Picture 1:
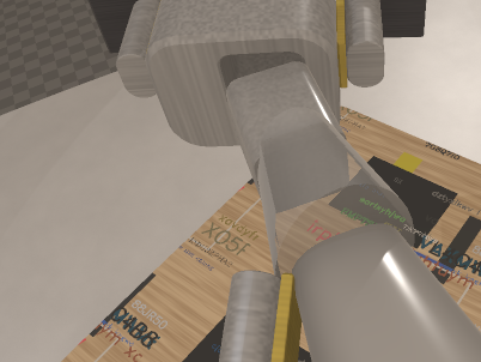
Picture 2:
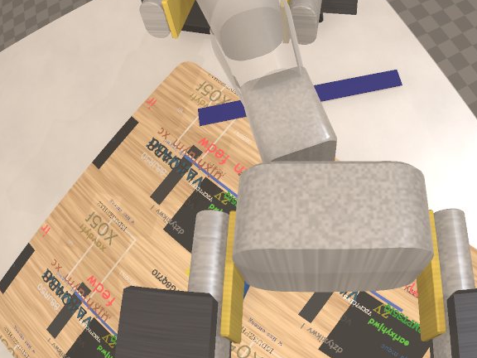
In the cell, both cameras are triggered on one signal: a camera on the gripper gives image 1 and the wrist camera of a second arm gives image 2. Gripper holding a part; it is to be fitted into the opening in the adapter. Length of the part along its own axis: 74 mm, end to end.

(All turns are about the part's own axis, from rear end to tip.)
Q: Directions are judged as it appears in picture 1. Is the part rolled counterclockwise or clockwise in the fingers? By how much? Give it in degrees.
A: Counterclockwise, 2 degrees

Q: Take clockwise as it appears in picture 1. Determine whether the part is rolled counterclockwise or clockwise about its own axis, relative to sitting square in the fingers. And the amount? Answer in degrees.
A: Counterclockwise, 2 degrees
